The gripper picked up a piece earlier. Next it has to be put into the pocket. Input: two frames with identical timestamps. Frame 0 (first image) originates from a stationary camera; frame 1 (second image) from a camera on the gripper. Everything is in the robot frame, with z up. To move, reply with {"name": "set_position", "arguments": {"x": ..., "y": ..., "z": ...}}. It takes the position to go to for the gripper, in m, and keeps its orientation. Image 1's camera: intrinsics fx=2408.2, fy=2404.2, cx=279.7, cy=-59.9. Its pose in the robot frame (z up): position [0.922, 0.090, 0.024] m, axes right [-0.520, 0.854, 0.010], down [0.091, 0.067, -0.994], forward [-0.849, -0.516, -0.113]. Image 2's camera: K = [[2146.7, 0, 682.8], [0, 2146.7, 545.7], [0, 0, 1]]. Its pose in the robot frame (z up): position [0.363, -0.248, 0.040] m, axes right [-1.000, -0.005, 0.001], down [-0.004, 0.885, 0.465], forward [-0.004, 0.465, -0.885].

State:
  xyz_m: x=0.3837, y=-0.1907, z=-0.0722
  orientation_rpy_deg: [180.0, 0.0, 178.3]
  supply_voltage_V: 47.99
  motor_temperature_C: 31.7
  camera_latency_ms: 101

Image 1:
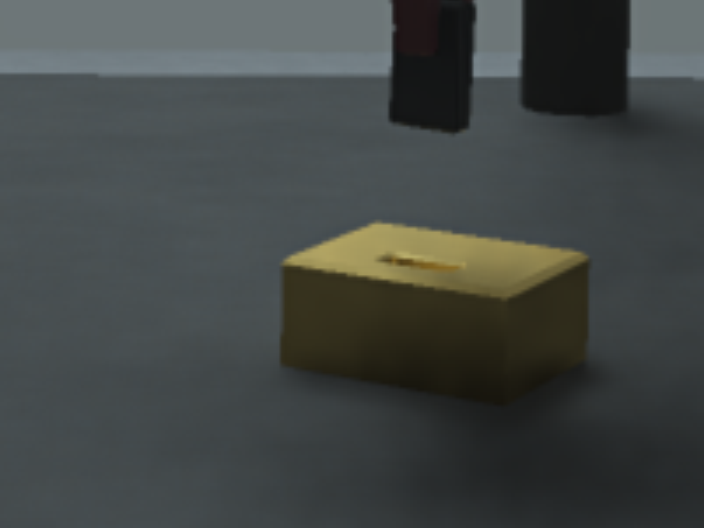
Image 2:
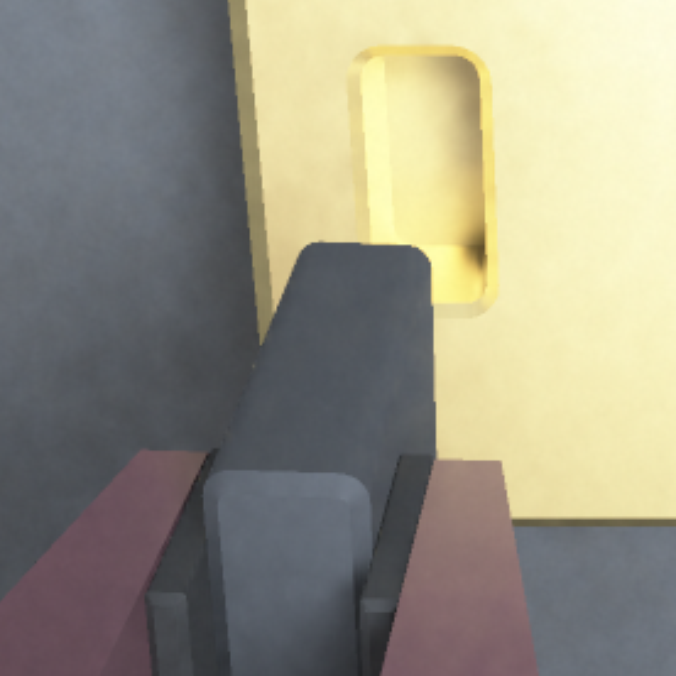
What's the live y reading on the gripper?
-0.1907
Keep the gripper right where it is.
{"name": "set_position", "arguments": {"x": 0.3837, "y": -0.1907, "z": -0.0722}}
